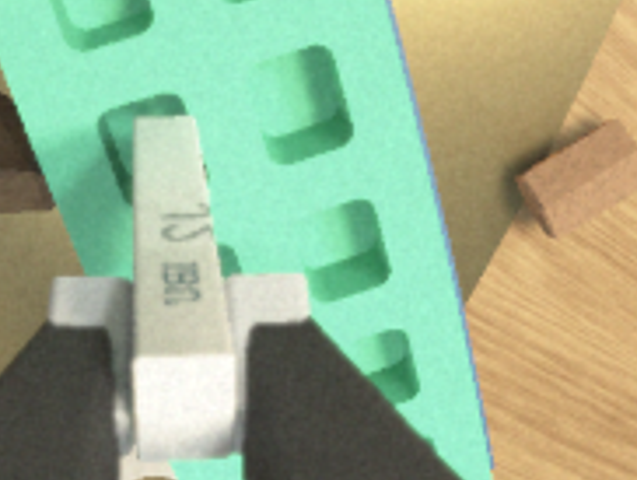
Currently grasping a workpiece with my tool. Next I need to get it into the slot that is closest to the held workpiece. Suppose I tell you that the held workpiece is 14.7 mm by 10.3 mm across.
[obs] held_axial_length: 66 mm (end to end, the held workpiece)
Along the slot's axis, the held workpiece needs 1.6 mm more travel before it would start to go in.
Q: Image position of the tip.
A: (164, 156)

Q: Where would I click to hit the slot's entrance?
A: (153, 152)

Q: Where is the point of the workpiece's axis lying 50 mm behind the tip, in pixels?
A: (178, 329)

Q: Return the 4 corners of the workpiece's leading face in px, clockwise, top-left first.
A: (132, 116), (195, 115), (196, 195), (135, 196)

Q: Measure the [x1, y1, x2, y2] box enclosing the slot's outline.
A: [91, 87, 213, 213]

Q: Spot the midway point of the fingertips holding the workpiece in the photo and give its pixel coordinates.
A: (178, 299)

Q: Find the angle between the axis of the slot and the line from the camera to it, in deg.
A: 24°

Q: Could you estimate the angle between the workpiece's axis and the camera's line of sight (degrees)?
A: 25°

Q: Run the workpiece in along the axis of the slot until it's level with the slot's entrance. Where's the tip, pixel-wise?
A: (164, 152)

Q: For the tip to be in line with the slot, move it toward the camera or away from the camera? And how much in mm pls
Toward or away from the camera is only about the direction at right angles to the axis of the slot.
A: Toward, 0.2 mm

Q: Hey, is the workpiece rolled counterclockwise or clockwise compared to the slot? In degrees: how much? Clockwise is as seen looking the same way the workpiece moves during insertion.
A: Clockwise, 17°

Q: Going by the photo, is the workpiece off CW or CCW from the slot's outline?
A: It's off 17° CW.
